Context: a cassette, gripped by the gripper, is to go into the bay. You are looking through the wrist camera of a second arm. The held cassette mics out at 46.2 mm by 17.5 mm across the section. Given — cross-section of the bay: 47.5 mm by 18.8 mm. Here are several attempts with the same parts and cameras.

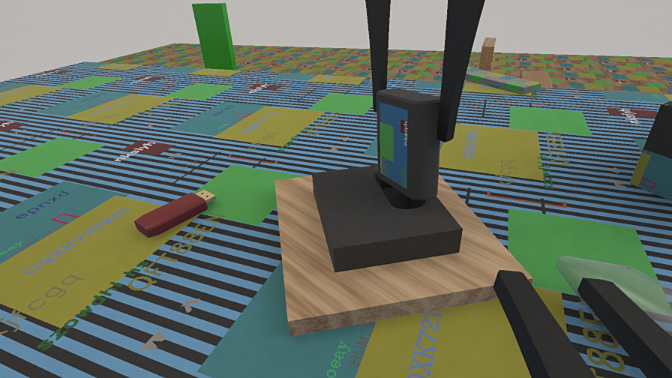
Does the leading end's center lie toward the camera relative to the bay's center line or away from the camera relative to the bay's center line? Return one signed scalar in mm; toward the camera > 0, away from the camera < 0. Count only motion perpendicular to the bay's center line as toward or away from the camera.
4.5
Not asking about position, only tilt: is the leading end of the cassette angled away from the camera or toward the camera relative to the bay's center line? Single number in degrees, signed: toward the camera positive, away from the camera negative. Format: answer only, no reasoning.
6
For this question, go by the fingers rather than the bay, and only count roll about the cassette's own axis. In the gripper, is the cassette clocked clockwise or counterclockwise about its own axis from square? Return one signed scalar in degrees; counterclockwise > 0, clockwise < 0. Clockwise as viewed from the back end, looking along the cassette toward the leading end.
-8
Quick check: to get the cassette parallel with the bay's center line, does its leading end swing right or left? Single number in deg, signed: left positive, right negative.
2
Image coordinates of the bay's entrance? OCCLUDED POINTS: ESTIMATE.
(397,186)

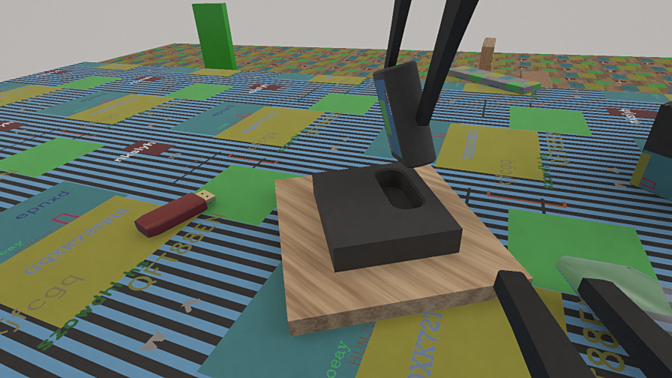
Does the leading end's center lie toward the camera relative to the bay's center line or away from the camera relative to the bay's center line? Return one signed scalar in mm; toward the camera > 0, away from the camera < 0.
-2.7
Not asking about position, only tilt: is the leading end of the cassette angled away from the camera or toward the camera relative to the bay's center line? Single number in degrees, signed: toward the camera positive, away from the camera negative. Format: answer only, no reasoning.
12
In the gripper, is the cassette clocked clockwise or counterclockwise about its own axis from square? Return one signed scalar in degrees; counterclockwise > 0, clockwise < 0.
0
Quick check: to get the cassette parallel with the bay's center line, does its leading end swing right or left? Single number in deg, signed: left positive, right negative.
16
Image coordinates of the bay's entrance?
(397,186)

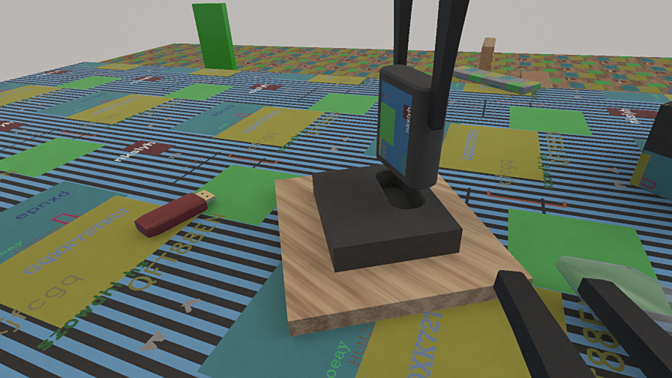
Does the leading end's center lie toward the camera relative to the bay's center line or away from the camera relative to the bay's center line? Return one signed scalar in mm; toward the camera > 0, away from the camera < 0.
7.8
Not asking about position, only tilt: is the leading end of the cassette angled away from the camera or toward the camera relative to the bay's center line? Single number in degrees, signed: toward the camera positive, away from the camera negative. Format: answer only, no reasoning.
-1
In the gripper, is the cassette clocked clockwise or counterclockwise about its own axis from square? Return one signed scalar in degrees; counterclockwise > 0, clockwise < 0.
12
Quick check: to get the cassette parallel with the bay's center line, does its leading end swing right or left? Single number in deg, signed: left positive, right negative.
-2
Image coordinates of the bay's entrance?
(397,186)

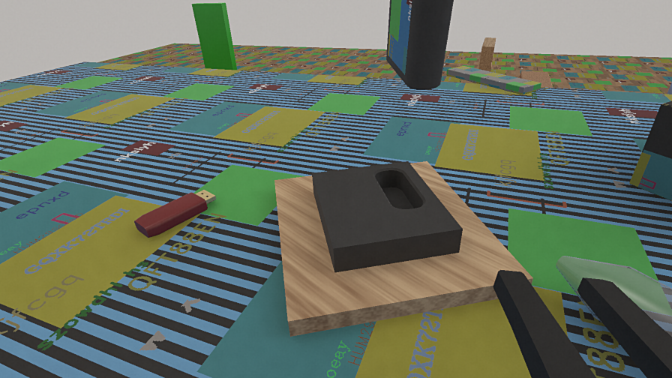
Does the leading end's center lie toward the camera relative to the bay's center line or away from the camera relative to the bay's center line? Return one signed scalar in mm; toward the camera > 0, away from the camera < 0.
-3.9
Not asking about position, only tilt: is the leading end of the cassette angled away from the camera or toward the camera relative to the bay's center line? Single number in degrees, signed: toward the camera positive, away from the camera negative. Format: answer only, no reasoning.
-8
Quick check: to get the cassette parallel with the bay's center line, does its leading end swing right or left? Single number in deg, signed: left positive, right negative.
-3
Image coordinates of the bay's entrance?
(397,186)

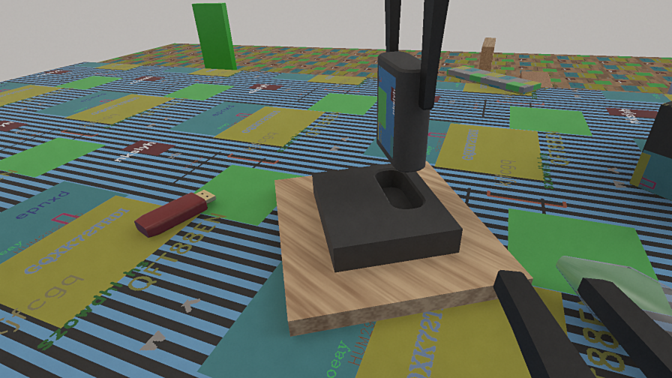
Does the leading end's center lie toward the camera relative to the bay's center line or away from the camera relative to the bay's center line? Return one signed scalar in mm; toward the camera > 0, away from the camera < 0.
0.0
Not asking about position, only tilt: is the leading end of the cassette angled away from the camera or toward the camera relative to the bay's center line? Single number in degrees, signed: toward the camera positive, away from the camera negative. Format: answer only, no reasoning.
0
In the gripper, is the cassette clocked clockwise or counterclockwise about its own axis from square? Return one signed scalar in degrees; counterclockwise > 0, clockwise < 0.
0
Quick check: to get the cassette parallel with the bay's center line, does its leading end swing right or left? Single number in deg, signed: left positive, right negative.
0
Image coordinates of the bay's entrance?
(397,186)

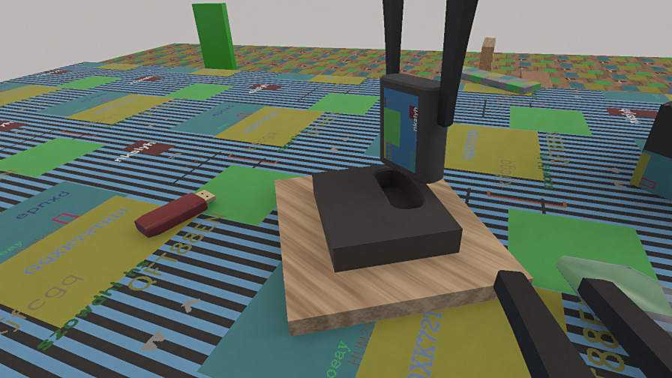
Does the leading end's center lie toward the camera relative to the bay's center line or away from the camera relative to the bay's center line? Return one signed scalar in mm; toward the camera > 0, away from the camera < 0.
-6.4
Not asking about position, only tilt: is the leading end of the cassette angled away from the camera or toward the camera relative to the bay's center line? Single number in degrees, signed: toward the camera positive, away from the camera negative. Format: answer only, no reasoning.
3
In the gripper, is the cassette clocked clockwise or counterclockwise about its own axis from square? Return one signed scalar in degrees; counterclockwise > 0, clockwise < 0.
8
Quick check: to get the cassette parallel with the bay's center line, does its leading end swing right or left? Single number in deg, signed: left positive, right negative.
1
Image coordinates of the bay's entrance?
(397,186)

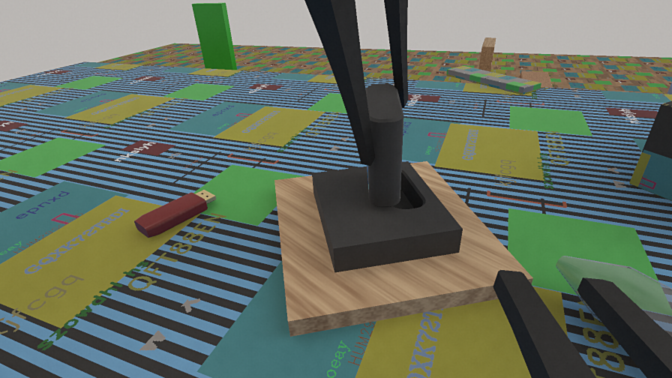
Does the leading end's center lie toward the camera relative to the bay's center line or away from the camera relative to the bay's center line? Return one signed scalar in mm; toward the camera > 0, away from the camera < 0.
3.6
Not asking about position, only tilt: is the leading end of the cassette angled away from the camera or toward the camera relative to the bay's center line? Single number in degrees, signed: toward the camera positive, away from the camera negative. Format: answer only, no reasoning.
-6
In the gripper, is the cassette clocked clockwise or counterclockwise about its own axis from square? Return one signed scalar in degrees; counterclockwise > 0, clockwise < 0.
26
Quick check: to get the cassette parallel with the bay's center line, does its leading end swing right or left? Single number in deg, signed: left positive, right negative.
1
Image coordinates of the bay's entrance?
(397,186)

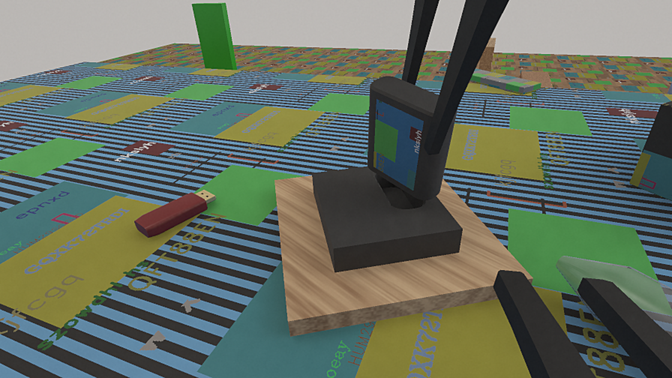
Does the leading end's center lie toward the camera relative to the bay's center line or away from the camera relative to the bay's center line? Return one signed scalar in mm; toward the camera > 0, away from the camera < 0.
8.5
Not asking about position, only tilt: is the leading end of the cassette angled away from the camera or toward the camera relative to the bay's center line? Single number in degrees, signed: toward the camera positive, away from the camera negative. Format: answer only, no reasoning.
-12
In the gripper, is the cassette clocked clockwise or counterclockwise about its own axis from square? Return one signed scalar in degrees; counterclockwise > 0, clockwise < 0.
33
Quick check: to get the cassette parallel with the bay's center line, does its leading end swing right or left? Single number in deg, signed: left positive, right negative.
-3
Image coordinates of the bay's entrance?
(397,186)
